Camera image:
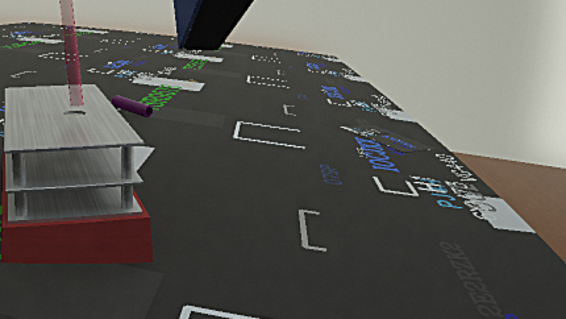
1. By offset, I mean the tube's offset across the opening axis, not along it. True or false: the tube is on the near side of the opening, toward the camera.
True

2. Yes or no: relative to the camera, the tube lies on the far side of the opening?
No

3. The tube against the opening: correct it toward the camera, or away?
away

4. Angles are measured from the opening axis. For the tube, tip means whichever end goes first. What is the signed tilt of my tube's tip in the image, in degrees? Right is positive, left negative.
5°

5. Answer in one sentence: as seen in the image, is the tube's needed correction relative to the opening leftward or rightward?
Its needed correction is leftward.

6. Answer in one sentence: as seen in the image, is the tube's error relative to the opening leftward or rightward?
Its error is rightward.

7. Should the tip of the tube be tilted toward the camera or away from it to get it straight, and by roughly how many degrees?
Away from the camera, 5°

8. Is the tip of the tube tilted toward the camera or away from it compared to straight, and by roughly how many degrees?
Toward the camera, 5°

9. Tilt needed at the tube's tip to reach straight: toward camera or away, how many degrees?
Away, 5°
